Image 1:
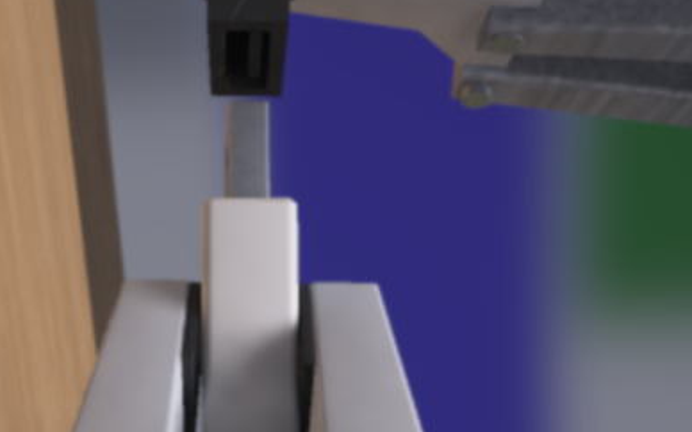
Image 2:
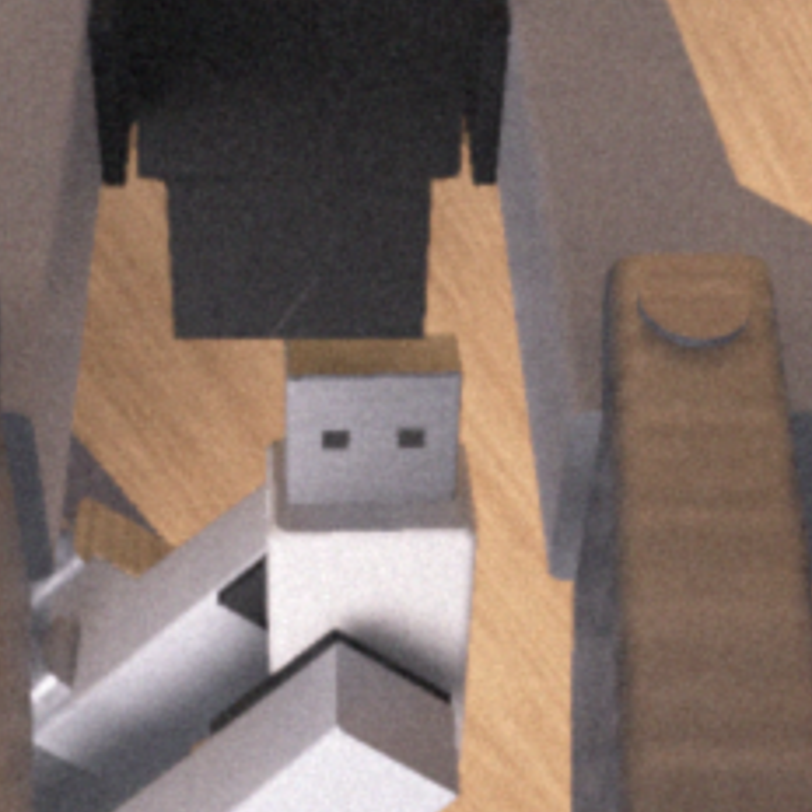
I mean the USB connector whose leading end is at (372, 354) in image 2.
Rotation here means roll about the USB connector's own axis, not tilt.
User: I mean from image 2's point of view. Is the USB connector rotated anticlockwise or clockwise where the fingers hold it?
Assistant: anticlockwise
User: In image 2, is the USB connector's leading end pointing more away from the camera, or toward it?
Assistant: toward
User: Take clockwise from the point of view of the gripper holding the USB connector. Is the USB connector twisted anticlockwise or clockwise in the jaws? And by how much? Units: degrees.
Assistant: clockwise, 2°
